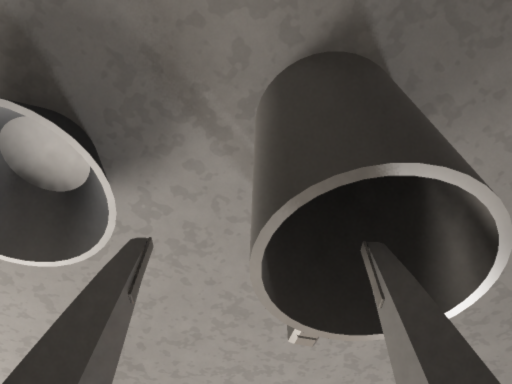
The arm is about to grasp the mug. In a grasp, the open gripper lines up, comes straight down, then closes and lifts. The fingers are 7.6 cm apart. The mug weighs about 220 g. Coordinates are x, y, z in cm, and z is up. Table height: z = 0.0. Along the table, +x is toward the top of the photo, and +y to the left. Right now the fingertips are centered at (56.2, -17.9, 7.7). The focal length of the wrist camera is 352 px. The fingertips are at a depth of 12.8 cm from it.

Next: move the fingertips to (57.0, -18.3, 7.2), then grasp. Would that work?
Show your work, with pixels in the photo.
Open fingertips: (164, 215) and (374, 219)
Their height above the table: 7.2 cm
Way in: clear.
The fingers overlap it by 2.6 cm from their tips.
Width at the pads: 0.3 cm
Once gripped, the pads press on it head-on.
Weight: about 220 g
Center of mass: (335, 182), 3.4 cm horizontally from the middle of where it's gripped
The pads can hold that.
Answer: Yes

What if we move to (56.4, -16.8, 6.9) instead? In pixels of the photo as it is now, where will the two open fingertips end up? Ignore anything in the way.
(128, 223) and (327, 226)
